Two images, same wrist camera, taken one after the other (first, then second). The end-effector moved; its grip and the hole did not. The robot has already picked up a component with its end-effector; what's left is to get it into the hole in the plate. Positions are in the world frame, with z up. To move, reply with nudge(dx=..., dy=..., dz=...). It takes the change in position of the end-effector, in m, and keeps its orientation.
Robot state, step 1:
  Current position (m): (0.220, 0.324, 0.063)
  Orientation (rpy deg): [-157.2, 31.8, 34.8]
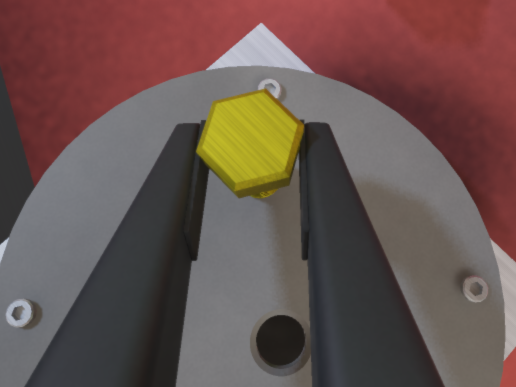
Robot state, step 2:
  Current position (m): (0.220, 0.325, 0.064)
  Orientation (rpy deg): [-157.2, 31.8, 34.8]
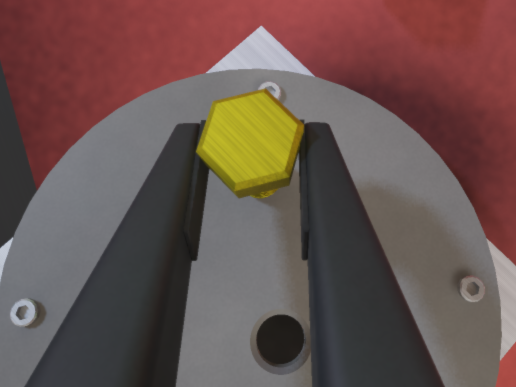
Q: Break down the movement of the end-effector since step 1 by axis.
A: (0.000, 0.001, 0.001)
